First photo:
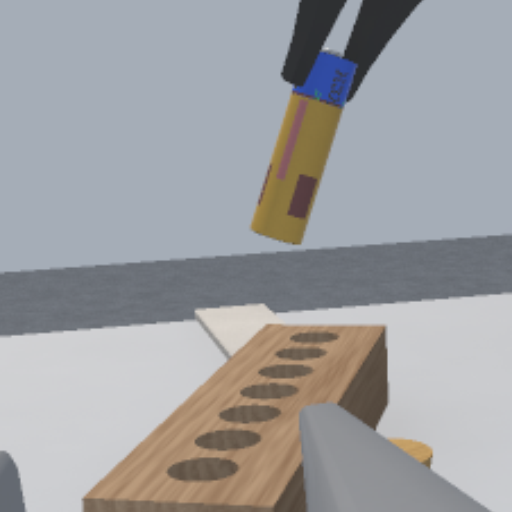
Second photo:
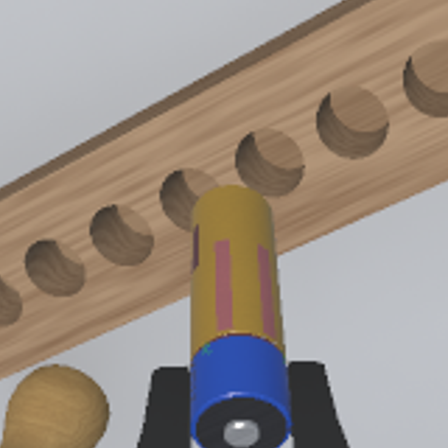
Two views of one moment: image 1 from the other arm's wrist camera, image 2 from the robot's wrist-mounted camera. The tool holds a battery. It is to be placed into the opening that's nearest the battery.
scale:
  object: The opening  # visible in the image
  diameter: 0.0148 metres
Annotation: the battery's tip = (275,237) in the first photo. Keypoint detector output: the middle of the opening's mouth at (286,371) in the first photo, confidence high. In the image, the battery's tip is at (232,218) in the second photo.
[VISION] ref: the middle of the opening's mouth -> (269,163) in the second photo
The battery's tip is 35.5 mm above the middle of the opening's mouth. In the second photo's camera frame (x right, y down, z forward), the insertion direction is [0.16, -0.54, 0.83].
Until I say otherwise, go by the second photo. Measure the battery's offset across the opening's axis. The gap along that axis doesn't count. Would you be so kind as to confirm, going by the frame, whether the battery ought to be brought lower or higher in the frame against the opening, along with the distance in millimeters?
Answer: Lower, 3.0 mm
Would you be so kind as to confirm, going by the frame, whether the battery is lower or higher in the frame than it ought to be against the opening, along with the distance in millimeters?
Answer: Higher, 3.0 mm
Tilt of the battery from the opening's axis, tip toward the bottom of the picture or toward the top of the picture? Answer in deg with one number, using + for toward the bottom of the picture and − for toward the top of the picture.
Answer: -13
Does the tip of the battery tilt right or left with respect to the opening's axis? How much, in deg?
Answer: Left, 15°
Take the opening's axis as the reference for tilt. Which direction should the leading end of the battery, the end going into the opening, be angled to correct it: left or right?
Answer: right
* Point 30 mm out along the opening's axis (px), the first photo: (281,259)
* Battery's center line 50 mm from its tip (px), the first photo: (331,55)
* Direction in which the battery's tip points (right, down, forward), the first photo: [-0.29, 0.95, 0.05]
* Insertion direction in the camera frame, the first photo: [0.04, 0.99, 0.10]
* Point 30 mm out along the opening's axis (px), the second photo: (233,221)
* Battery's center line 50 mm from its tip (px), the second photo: (241,429)
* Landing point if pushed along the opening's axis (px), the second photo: (275,149)
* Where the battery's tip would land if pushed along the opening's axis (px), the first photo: (280,368)
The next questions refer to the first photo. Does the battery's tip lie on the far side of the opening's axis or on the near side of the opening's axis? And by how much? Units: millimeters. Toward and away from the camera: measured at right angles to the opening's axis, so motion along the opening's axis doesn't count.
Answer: Far side, 3.0 mm
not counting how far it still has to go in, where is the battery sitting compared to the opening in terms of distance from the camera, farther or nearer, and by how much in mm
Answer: farther, 3.0 mm
